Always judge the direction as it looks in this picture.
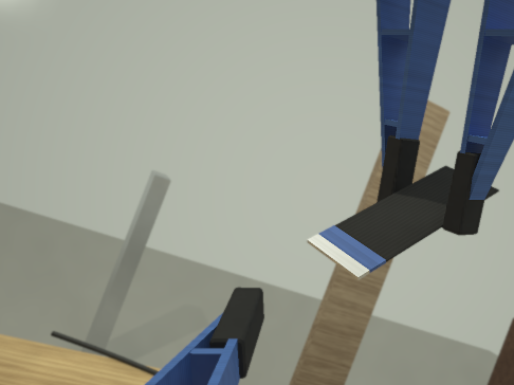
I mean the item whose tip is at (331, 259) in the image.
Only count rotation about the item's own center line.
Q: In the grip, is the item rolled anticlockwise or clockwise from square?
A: clockwise
